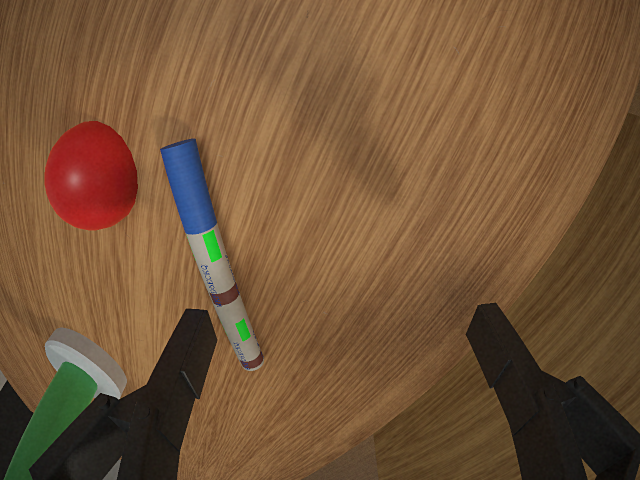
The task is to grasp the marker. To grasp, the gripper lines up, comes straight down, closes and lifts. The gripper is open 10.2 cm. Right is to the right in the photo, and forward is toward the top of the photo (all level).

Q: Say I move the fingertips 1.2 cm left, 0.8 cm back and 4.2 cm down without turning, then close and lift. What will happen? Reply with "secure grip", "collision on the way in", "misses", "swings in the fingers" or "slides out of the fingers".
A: collision on the way in
